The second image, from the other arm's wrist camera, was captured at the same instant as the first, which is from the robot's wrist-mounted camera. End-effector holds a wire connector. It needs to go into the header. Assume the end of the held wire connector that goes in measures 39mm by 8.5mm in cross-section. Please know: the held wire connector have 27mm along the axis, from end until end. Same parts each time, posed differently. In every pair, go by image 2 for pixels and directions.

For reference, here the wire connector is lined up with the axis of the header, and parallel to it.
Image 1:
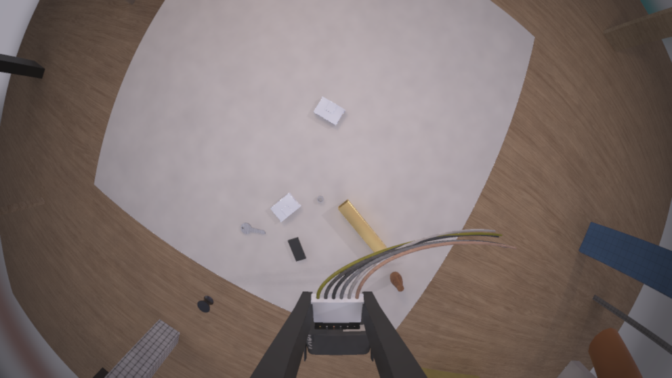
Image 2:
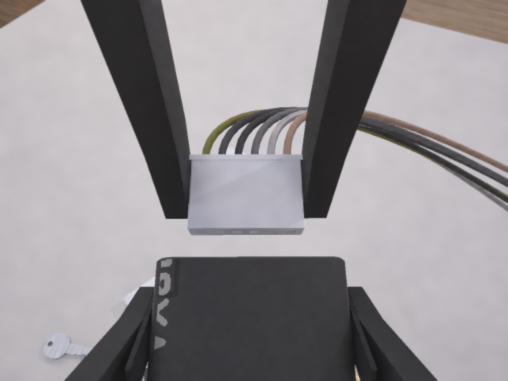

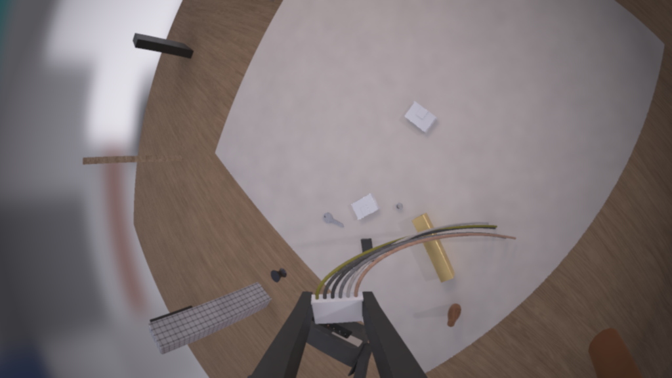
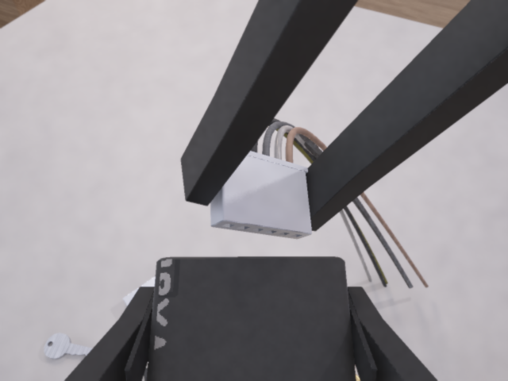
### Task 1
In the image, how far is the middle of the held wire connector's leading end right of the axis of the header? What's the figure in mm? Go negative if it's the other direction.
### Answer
6.3

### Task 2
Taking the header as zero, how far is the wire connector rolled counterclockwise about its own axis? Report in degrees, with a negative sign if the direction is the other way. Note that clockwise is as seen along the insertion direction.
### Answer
36

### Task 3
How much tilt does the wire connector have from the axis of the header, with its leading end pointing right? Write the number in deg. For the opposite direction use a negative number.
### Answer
2

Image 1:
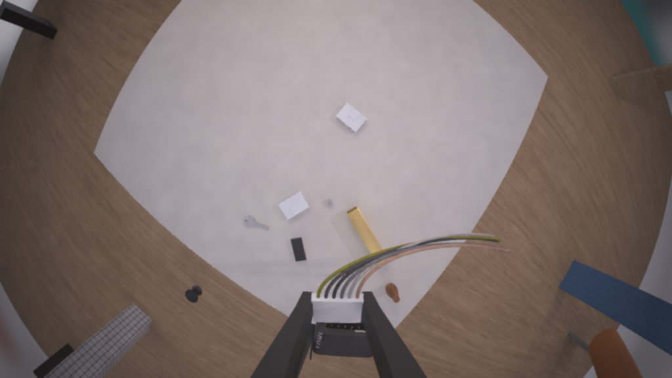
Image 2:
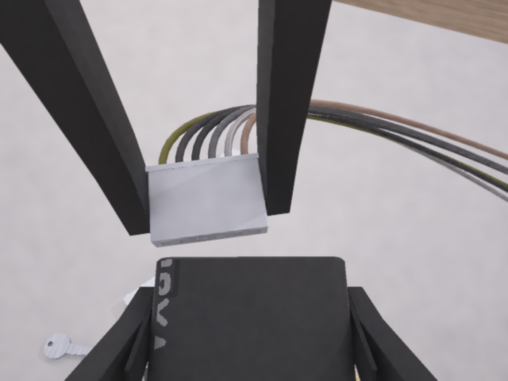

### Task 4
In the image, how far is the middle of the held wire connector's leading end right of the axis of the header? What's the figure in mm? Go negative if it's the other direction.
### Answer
-11.8

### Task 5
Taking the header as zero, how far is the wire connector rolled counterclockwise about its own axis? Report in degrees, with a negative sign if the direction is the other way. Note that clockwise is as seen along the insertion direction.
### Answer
0

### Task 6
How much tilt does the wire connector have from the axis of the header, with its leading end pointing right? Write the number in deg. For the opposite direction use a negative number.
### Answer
7
